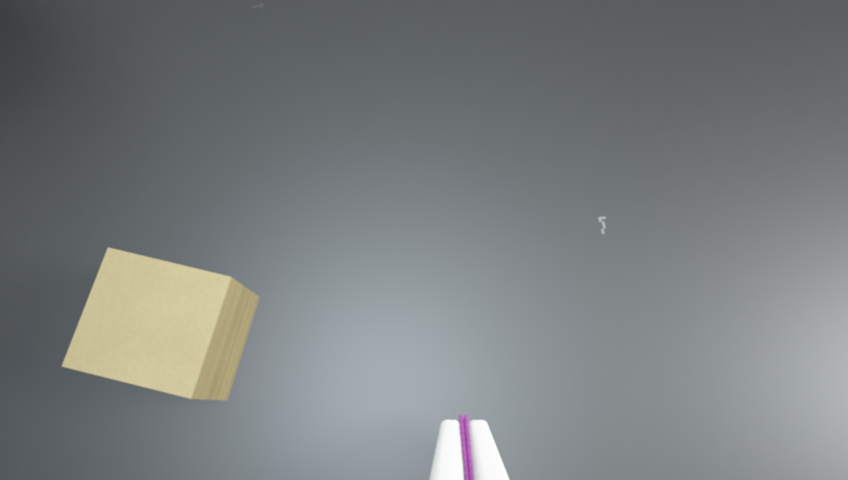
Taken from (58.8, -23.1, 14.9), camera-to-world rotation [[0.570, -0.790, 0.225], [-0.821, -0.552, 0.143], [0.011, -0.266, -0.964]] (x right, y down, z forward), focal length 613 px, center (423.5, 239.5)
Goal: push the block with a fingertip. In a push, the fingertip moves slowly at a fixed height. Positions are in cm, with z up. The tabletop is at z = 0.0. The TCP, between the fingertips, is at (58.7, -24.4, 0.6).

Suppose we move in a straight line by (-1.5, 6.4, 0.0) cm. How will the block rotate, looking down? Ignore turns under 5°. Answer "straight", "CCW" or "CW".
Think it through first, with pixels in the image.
The push goes from (461, 444) to (195, 335).
In the image, it goes mostly left.
The center of mass is at (170, 328). Projected to the push's height, it's at (180, 331).
The push's line passes through the center of mass.
Pushing left, through the center of mass, slides it with almost no turn.
Answer: straight
